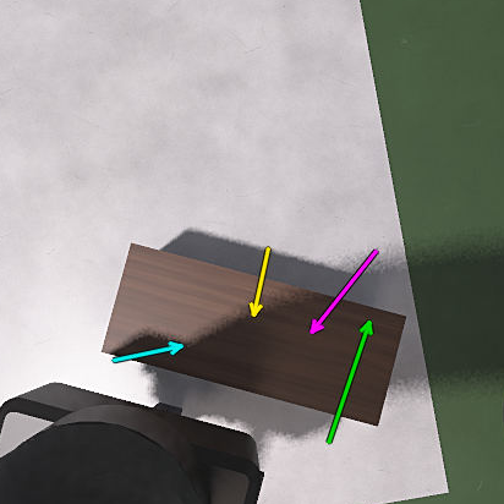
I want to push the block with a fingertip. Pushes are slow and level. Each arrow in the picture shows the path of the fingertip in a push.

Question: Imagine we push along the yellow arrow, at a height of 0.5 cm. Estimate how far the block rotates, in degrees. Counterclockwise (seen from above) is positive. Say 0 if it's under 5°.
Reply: 0

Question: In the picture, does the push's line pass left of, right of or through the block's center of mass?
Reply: Through it

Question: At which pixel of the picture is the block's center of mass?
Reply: [252, 331]
